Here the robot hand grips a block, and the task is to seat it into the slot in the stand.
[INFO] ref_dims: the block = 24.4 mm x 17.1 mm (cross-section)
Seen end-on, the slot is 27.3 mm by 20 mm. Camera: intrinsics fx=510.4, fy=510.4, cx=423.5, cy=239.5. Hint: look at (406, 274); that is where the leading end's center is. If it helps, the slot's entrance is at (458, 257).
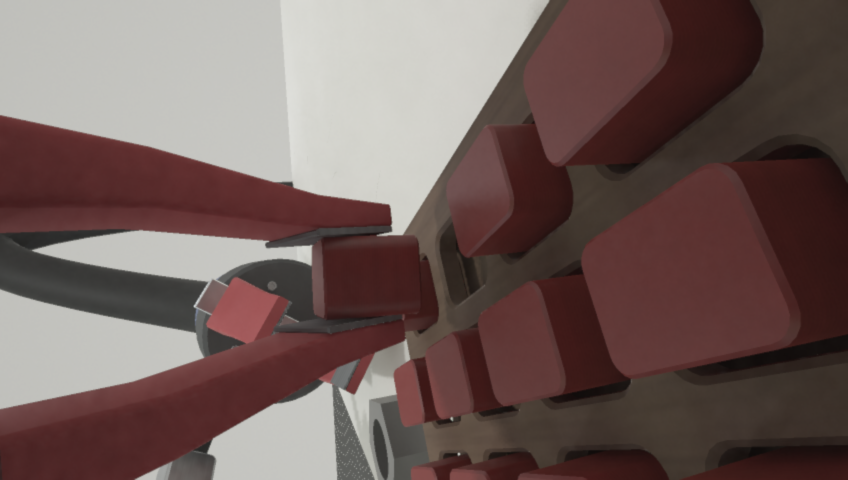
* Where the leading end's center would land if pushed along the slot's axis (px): (464, 268)

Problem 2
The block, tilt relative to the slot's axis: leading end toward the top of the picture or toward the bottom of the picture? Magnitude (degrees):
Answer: 3 degrees down

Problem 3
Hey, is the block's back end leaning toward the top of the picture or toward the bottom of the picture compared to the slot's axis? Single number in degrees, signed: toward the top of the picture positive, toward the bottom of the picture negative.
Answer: 3
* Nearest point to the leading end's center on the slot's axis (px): (401, 263)
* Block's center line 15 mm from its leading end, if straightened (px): (342, 281)
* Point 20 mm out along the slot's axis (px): (380, 265)
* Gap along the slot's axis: 15.0 mm

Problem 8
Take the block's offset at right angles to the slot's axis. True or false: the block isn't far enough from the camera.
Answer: True

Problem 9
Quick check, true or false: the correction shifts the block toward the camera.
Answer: False

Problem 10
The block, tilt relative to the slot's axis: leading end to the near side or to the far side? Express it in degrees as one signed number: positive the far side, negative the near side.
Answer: -1
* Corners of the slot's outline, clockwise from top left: (468, 197), (489, 278), (449, 310), (433, 241)

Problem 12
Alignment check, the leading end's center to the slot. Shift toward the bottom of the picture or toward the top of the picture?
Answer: Up

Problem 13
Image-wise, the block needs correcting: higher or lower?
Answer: Higher

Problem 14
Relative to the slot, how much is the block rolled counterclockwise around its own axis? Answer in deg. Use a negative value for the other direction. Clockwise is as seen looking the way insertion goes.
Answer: -17
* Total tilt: 4 degrees
